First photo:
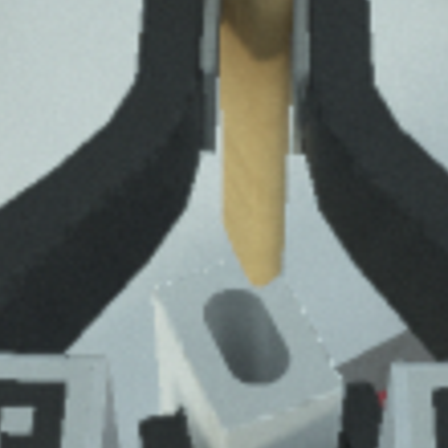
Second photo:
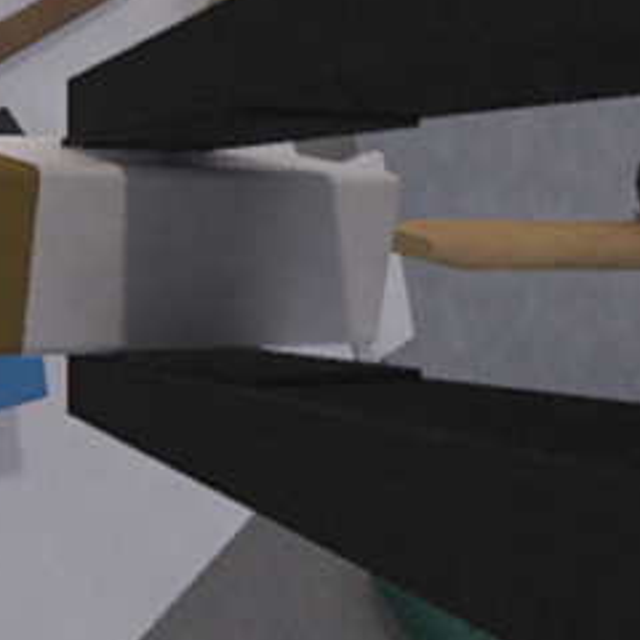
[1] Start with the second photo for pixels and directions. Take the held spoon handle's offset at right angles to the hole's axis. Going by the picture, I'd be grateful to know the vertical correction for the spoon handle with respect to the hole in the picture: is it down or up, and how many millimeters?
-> Up, 0.6 mm
